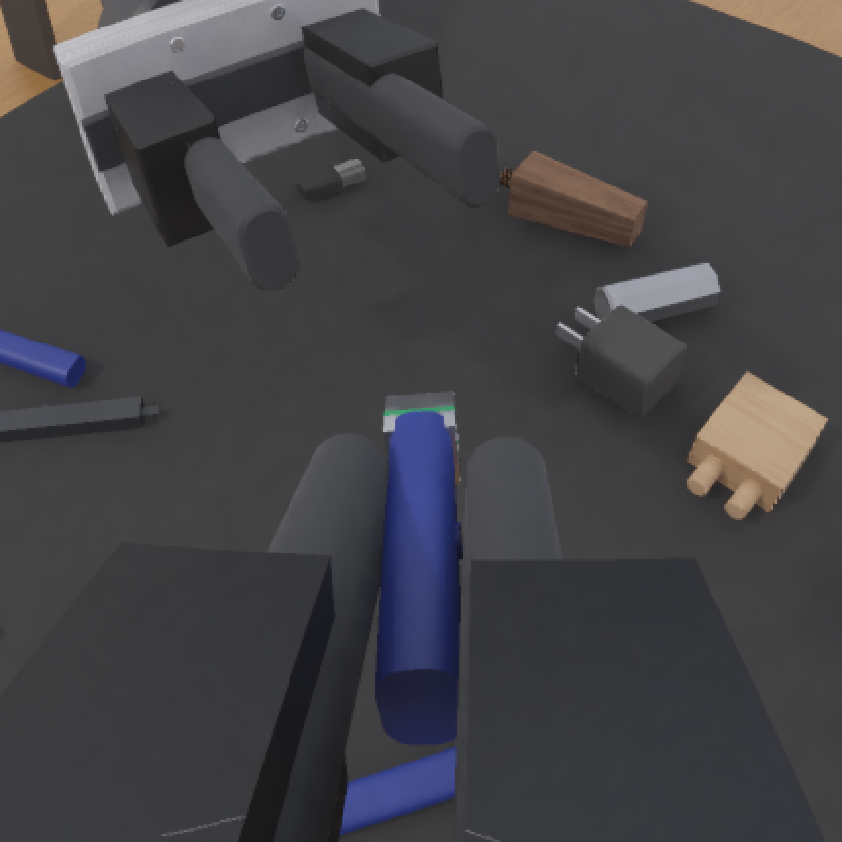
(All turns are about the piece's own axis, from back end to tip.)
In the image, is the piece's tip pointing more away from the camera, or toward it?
Away
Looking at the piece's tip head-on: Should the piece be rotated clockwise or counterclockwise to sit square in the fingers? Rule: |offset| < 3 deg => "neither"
Counterclockwise
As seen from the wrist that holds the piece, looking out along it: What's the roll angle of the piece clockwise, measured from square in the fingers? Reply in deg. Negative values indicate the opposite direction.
-5
